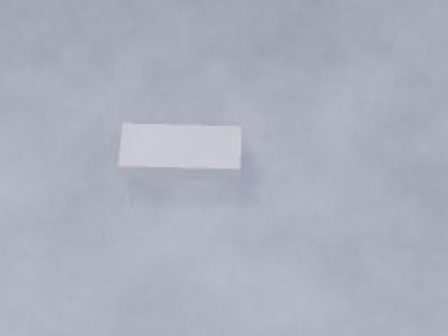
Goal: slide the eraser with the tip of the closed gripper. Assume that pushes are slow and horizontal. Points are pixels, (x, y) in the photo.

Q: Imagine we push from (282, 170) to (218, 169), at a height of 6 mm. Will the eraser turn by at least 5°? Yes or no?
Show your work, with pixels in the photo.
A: In the photo, it goes mostly left.
The center of mass is at (181, 151).
The push's line passes below the center of mass.
Pushing left, below the center of mass, turns it clockwise.
Answer: Yes
